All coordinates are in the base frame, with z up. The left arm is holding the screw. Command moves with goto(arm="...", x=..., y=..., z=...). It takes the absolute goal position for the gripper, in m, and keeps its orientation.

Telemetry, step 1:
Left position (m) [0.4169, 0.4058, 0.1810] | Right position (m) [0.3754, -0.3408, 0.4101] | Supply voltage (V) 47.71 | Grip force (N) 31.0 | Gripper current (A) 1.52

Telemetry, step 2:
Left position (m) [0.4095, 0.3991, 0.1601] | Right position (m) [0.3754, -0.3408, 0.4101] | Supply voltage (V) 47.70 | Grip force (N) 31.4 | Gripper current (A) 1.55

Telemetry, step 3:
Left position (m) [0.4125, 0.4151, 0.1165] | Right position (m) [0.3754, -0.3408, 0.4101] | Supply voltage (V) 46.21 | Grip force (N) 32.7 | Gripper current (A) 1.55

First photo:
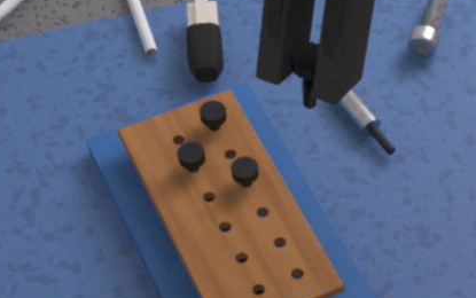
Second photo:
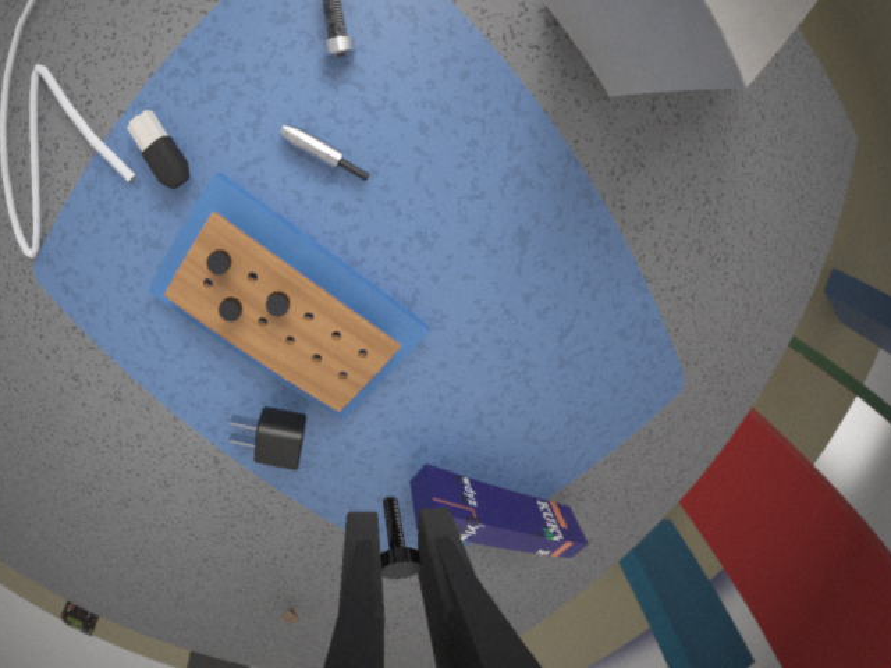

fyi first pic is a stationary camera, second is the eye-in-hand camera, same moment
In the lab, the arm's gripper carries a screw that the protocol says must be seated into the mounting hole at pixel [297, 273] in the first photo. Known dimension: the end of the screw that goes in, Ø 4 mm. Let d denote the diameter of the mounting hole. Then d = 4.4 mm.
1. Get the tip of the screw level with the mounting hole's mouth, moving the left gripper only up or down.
goto(arm="left", x=0.4125, y=0.4151, z=0.0319)
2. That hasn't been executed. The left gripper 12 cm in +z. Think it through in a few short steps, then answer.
Now at [0.4125, 0.4151, 0.1165]
Move by [0.0000, 0.0000, 0.1200]
x: 0.4125 + 0.0000 = 0.4125
y: 0.4151 + 0.0000 = 0.4151
z: 0.1165 + 0.1200 = 0.2365
=> goto(arm="left", x=0.4125, y=0.4151, z=0.2365)
